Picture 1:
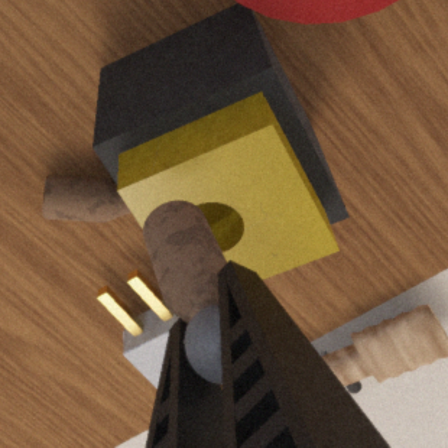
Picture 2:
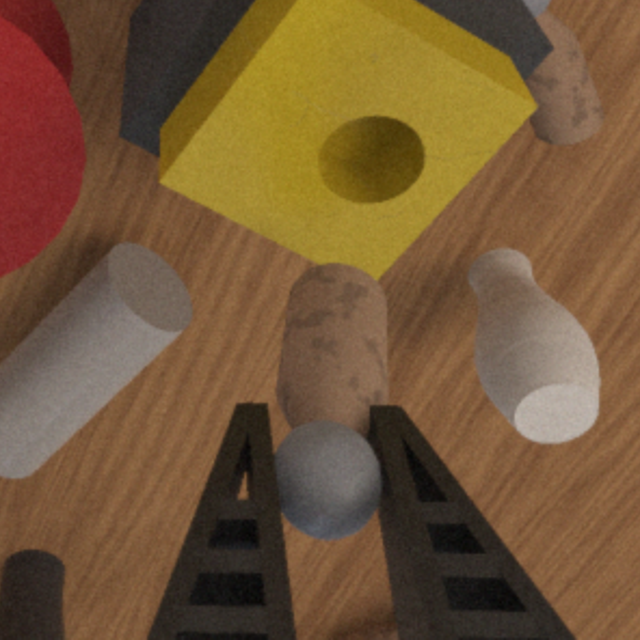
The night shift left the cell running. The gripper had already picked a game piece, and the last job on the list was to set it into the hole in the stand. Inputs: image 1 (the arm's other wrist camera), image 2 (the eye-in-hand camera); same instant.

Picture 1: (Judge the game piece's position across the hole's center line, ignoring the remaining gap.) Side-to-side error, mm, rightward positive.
-7.8 mm

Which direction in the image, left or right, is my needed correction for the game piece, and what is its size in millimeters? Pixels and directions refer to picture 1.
Right, 7.8 mm

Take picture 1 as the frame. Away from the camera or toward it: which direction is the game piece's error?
Toward the camera.

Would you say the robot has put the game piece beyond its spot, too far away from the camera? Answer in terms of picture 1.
No

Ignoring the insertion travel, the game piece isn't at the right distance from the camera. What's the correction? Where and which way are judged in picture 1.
Move it farther from the camera.

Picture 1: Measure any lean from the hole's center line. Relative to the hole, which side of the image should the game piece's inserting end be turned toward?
Right

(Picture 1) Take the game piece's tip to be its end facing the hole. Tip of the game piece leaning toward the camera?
No
